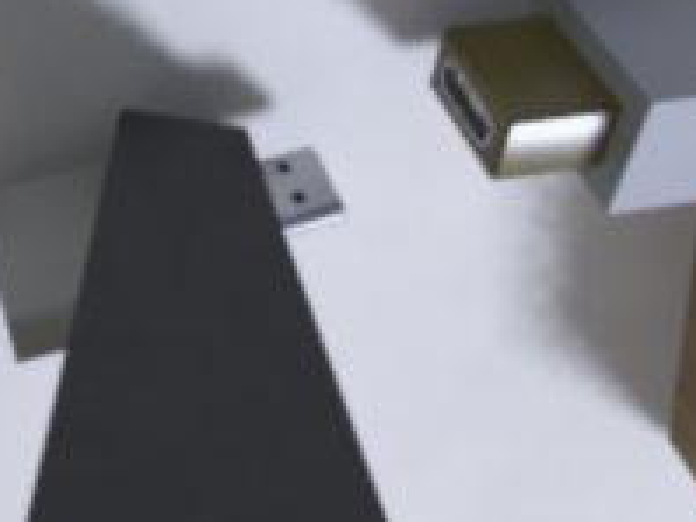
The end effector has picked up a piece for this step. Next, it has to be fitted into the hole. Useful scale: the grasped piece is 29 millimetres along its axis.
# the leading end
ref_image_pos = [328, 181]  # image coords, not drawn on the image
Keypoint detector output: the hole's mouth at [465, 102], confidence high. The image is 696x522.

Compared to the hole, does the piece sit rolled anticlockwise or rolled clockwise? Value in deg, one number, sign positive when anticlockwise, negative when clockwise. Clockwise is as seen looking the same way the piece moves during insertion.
0
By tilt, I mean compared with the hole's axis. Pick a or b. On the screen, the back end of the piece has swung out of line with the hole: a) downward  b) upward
a
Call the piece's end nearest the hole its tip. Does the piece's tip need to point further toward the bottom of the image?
Yes
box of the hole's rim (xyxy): [443, 64, 489, 142]
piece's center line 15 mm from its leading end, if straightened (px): [160, 205]
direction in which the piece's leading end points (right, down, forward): [0.95, -0.25, 0.17]
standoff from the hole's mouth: 10.3 mm
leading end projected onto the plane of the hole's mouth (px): [435, 166]
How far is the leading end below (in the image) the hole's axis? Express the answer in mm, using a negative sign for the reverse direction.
5.1
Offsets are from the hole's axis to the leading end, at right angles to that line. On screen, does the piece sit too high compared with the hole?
No
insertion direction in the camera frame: [0.95, -0.10, 0.30]
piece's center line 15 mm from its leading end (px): [160, 230]
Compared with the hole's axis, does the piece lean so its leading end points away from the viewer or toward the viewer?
toward
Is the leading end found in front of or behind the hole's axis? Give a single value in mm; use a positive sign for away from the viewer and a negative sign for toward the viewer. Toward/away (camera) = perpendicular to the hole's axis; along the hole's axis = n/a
7.2
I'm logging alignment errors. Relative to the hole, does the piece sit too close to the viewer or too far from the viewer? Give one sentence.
It sits too far from the viewer.
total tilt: 11°
